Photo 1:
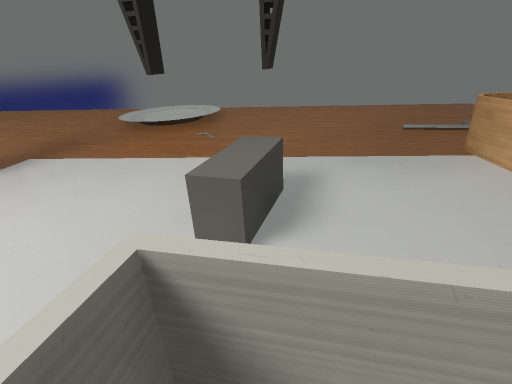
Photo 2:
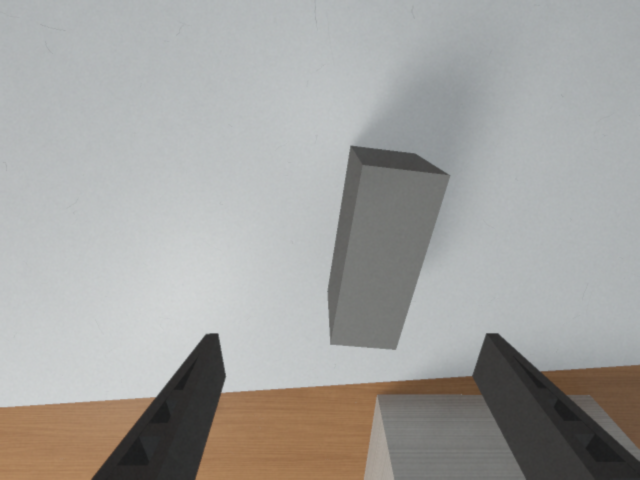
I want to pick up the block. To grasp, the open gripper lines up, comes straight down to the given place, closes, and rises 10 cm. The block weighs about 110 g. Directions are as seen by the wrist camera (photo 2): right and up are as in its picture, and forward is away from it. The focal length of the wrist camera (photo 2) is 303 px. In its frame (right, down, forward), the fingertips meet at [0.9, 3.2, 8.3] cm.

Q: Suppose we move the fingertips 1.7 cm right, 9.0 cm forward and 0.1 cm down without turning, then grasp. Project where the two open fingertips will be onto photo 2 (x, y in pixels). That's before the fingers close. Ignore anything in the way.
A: [304, 296] and [426, 296]

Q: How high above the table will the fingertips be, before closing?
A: 1.4 cm

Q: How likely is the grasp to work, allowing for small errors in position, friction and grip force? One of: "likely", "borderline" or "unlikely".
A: likely
